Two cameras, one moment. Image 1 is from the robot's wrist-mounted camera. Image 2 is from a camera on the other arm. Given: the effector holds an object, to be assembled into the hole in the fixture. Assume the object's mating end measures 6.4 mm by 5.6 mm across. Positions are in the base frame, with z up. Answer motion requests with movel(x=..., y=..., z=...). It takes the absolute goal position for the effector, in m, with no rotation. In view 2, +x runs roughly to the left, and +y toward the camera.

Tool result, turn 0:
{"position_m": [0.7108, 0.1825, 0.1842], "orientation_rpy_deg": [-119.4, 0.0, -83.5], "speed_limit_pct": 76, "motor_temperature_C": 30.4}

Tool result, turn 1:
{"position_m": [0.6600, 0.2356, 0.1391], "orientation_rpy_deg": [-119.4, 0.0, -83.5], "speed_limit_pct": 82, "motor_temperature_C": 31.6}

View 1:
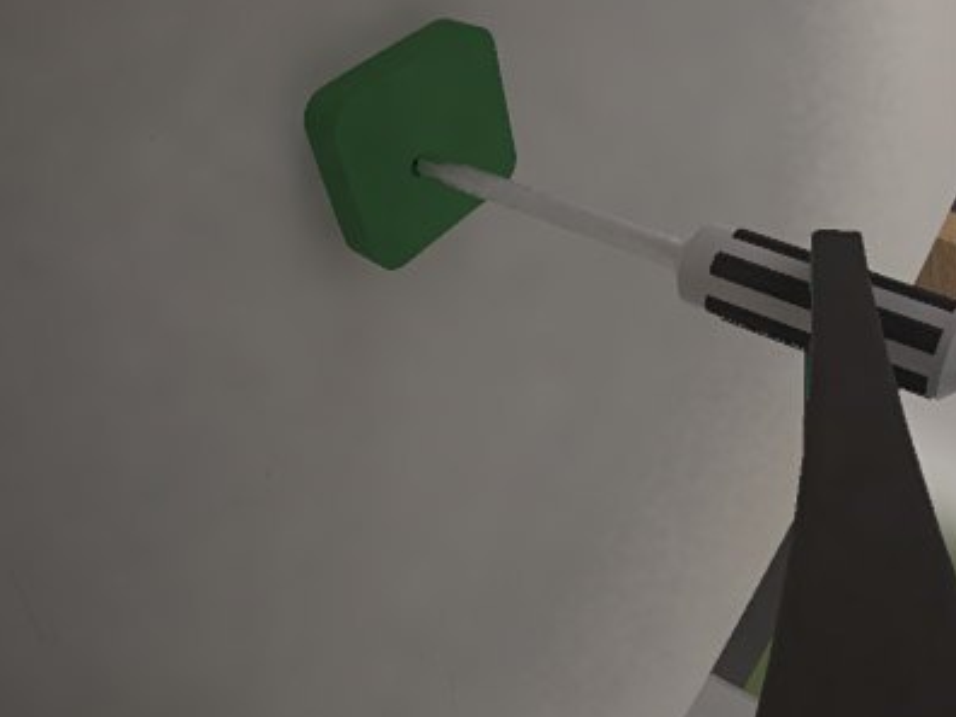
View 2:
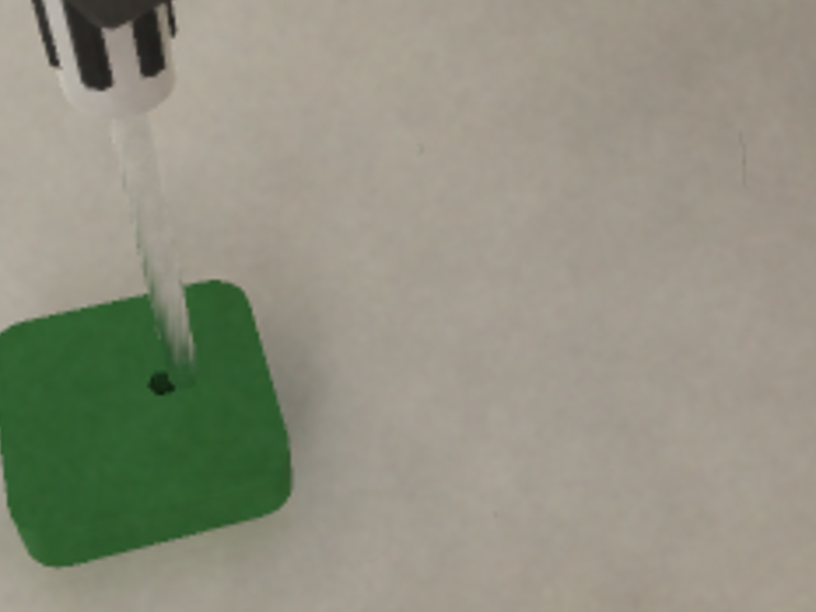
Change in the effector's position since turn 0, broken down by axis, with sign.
[-0.0508, 0.0531, -0.0451]
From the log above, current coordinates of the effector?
[0.6600, 0.2356, 0.1391]
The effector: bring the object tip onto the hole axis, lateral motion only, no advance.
movel(x=0.6653, y=0.2295, z=0.1391)
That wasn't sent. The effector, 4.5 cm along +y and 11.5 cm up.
movel(x=0.6600, y=0.2806, z=0.2541)
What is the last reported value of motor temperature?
31.6 C
